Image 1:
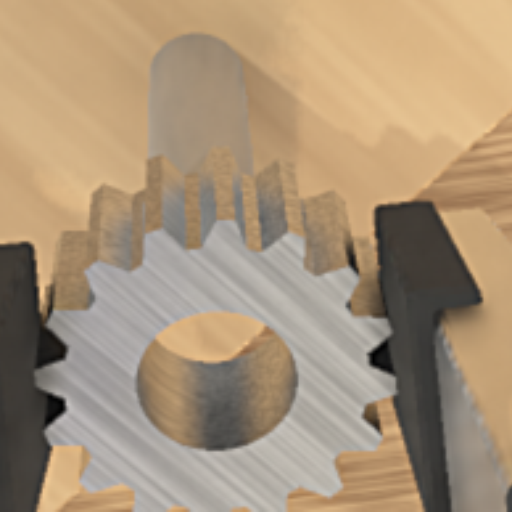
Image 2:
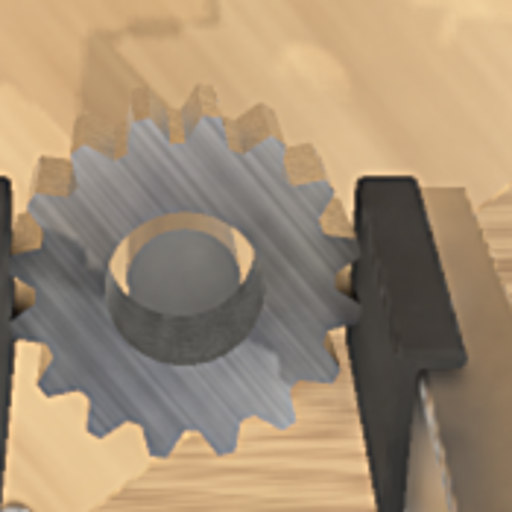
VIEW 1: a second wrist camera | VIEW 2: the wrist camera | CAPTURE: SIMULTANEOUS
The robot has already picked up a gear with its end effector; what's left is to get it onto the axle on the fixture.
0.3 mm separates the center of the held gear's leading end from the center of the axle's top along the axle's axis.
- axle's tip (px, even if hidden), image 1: (204, 259)
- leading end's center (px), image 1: (212, 297)
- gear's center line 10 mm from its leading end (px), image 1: (216, 361)
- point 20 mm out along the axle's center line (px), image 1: (210, 392)
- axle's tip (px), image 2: (184, 284)
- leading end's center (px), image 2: (180, 245)
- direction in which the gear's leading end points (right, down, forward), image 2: [0.00, -0.14, 0.99]
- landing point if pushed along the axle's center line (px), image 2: (180, 244)
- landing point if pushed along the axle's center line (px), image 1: (212, 296)
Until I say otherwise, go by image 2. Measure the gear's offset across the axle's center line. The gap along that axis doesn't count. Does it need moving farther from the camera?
Yes.
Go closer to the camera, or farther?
Farther.
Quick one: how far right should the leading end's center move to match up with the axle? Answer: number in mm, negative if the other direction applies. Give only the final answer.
0.0
